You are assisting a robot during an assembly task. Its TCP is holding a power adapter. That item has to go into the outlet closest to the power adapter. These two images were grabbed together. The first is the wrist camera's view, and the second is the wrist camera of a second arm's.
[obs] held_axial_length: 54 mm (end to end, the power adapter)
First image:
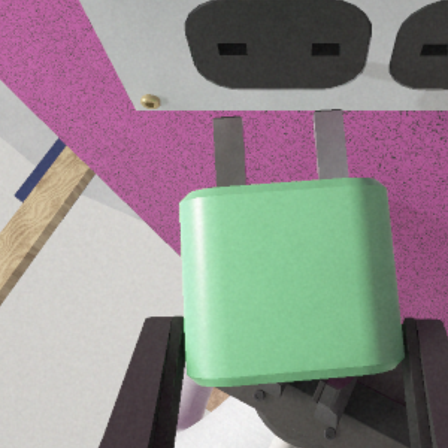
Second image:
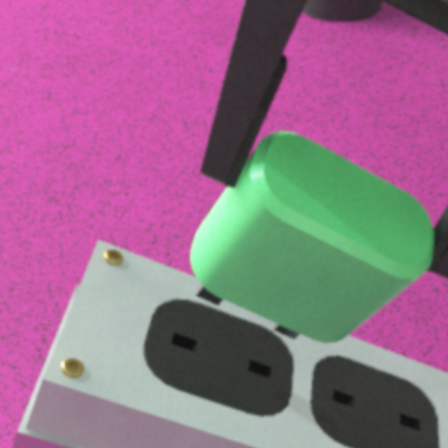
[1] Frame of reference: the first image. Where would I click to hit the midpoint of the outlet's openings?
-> (279, 49)

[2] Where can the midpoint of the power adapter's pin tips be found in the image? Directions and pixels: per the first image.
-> (277, 115)

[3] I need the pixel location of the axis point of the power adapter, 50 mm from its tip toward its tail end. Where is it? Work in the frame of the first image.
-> (295, 348)

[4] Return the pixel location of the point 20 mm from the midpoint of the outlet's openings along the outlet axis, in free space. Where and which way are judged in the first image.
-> (277, 123)

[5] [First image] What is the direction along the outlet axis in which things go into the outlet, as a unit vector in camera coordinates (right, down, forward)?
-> [0.00, -0.91, 0.42]

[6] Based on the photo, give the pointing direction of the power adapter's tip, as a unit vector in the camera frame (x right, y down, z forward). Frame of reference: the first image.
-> [-0.08, -0.98, 0.17]

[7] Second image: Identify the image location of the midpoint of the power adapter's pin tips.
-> (247, 312)

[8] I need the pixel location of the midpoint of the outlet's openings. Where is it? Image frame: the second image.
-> (222, 355)

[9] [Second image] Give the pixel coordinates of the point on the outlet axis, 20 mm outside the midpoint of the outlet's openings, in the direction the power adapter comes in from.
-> (250, 307)

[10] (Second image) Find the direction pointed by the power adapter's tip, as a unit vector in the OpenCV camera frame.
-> [-0.49, 0.39, 0.78]

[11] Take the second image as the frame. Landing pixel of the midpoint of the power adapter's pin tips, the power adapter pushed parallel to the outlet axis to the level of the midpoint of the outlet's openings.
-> (222, 355)

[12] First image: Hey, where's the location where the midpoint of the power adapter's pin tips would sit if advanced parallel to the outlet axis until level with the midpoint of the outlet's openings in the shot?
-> (279, 49)

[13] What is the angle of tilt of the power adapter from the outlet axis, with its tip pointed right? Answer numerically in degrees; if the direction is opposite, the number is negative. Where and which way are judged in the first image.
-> -5

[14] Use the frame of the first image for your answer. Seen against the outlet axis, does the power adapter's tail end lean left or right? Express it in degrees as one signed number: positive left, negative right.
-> -5

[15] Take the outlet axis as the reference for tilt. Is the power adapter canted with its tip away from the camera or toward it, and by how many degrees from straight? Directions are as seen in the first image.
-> Tip toward the camera, 15°

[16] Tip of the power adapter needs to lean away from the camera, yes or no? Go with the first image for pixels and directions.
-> Yes
